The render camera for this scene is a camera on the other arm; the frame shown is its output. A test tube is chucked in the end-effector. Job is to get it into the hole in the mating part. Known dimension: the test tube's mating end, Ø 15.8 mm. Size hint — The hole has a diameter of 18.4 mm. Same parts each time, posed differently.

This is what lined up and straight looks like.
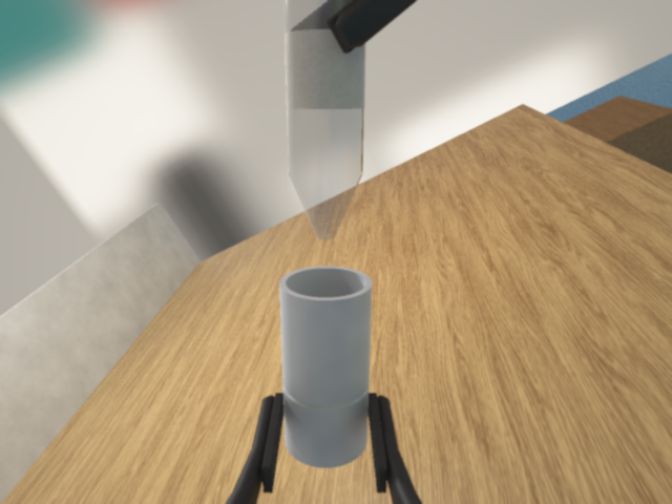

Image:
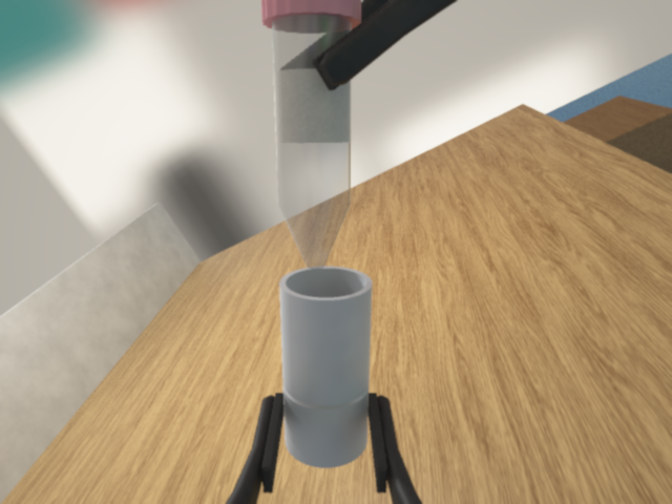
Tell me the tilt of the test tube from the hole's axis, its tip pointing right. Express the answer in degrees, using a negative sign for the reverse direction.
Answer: +0.4
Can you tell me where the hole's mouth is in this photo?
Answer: [325, 281]
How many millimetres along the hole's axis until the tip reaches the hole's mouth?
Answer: 3.7 mm

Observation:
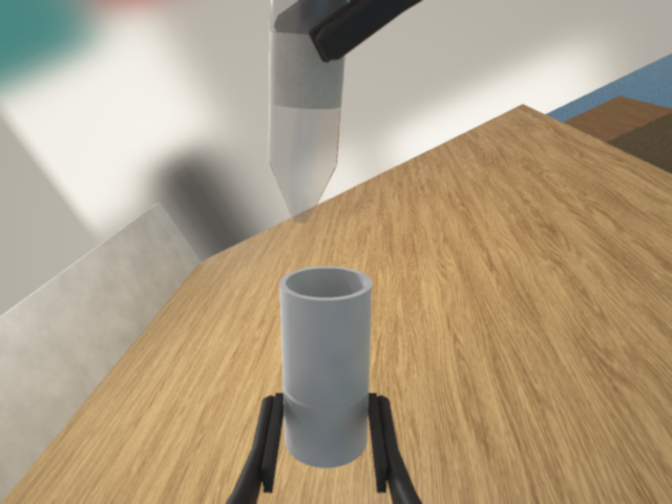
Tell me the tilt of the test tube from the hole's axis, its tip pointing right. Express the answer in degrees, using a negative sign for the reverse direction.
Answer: -3.4
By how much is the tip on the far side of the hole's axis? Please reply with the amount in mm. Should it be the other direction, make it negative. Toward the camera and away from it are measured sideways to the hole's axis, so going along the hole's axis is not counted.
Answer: +10.9
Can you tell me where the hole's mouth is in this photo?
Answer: [325, 281]
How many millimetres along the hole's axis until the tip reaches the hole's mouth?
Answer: 11.7 mm

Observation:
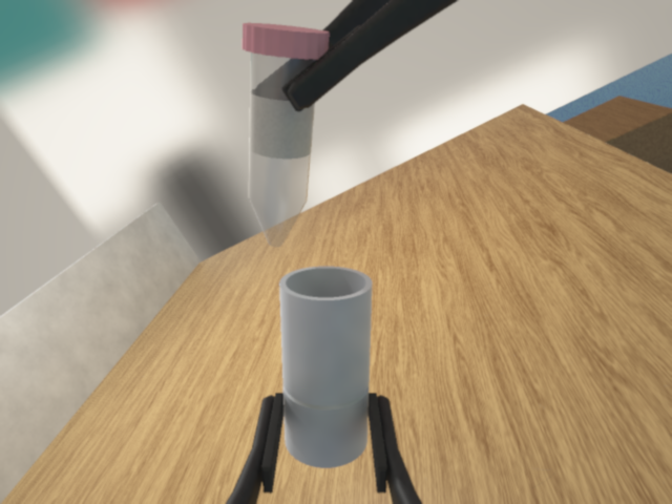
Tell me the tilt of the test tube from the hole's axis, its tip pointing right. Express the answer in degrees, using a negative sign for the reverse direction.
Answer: -4.8
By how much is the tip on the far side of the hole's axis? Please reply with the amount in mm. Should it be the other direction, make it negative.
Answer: +28.6
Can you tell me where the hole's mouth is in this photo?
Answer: [325, 281]
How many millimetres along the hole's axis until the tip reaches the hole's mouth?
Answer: 0.5 mm

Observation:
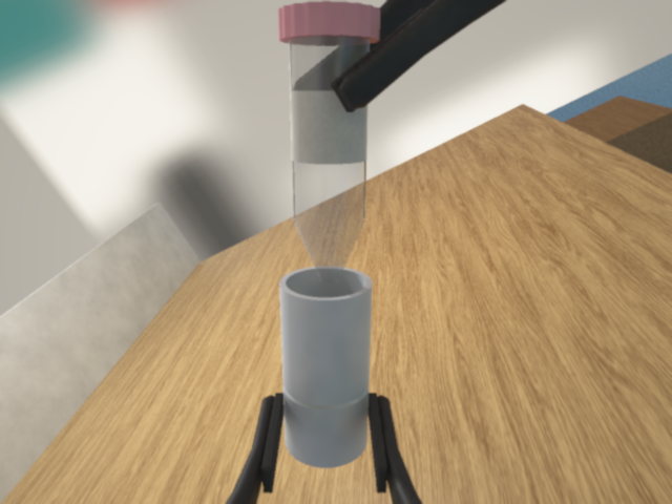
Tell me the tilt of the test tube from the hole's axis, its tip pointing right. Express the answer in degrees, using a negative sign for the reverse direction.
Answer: +0.1
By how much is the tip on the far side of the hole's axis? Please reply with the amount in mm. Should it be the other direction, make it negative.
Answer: +0.6
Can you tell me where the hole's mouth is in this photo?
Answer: [325, 281]
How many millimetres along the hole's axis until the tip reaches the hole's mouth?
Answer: 0.2 mm

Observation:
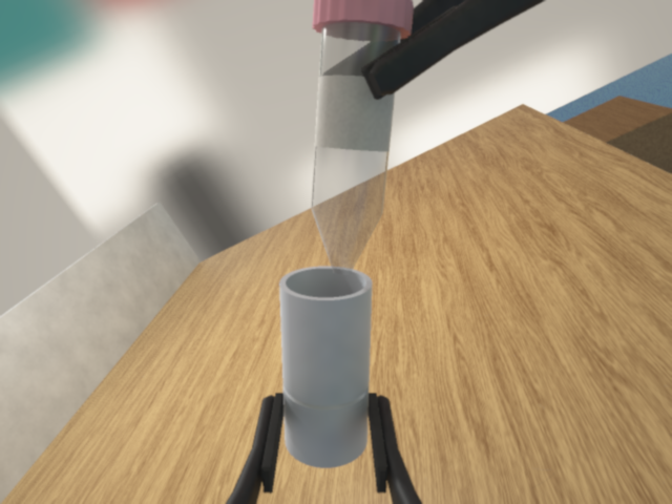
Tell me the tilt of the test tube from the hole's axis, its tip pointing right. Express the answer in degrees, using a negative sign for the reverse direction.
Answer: -4.0
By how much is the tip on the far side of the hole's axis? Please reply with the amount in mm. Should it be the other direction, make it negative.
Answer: -0.2
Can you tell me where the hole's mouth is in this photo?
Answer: [325, 281]
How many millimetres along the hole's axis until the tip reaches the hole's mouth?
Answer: 2.4 mm

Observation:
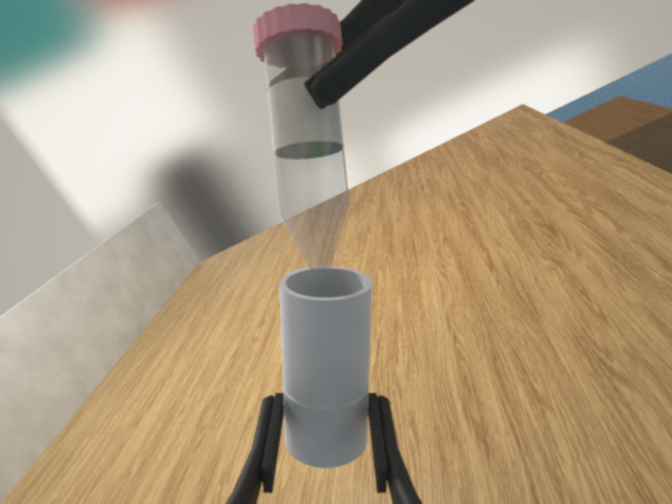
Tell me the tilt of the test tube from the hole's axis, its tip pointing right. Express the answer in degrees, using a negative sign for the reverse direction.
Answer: +5.5
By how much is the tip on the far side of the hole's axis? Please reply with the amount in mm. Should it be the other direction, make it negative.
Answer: -1.4
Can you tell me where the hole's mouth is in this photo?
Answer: [325, 281]
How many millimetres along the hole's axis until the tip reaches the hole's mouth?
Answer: 2.9 mm

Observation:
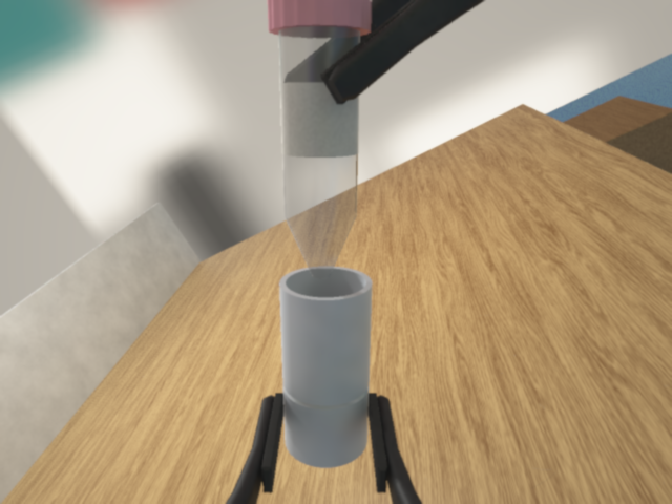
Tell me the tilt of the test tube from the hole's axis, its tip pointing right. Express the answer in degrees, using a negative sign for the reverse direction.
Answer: 0.0
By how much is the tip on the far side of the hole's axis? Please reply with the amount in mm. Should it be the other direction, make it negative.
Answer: -0.5
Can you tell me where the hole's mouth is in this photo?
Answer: [325, 281]
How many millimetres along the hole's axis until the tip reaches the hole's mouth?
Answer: 1.6 mm
